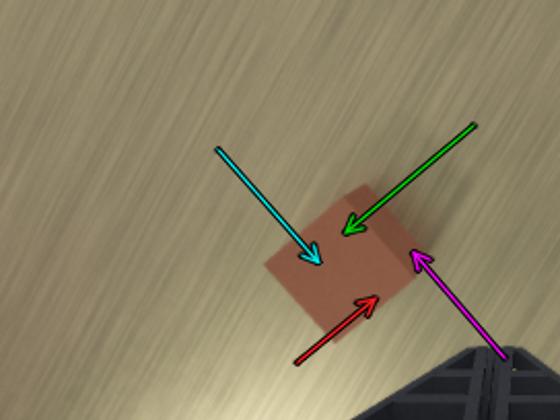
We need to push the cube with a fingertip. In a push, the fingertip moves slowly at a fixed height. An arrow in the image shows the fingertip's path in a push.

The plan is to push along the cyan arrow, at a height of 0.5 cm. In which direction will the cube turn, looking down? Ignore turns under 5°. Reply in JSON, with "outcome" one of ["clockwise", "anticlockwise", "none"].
{"outcome": "anticlockwise"}
